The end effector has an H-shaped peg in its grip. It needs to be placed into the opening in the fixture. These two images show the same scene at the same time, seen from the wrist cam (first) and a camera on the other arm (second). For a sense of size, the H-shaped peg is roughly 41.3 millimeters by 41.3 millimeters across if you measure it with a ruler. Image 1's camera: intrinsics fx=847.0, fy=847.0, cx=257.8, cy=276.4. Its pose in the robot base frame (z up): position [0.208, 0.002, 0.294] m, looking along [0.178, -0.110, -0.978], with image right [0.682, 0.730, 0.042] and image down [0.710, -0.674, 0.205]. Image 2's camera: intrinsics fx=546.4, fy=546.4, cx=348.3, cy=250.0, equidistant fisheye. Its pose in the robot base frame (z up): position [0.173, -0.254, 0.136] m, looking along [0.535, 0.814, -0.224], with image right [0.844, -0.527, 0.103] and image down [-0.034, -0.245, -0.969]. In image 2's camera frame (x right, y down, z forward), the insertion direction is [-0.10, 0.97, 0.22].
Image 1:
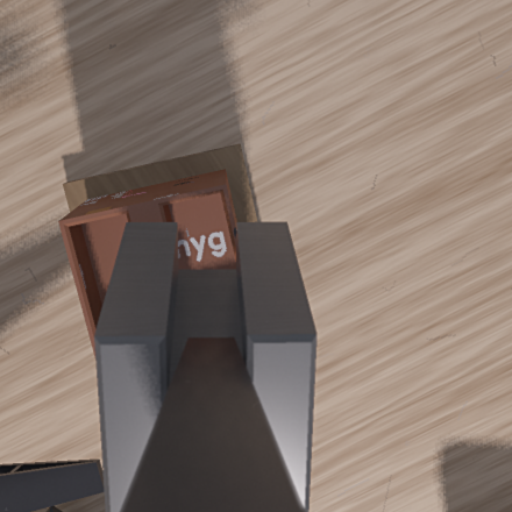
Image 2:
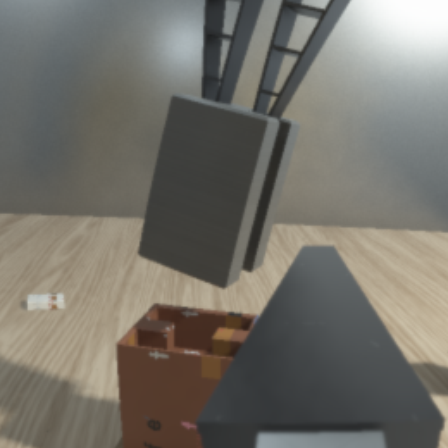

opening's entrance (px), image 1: (162, 284)
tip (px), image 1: (207, 294)
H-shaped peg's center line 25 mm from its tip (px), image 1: (207, 335)
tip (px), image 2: (202, 262)
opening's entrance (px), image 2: (192, 328)
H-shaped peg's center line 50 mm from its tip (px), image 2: (229, 149)
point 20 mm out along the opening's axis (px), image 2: (193, 283)
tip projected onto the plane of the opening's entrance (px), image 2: (200, 317)
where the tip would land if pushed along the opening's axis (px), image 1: (209, 274)

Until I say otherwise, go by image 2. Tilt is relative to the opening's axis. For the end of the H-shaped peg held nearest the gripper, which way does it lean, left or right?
right

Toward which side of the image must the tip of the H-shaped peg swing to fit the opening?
Right

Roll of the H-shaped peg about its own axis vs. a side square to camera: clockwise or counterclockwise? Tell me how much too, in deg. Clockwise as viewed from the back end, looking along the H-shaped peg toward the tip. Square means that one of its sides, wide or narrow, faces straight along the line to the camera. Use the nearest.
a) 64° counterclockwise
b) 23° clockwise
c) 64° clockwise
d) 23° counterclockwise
b

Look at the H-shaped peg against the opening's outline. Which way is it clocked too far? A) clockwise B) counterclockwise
A

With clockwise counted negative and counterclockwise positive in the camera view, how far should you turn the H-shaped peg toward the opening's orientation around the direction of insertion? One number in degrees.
+13°

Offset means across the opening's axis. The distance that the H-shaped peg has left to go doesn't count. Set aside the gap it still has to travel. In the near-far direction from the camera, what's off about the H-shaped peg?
It's too far from the camera.

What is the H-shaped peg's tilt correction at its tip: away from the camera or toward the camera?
The tip needs 4° toward the camera.

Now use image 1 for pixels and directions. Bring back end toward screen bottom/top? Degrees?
Toward screen top, 10°

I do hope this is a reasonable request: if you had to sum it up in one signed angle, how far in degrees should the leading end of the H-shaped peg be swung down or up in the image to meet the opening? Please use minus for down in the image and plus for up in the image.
-10°
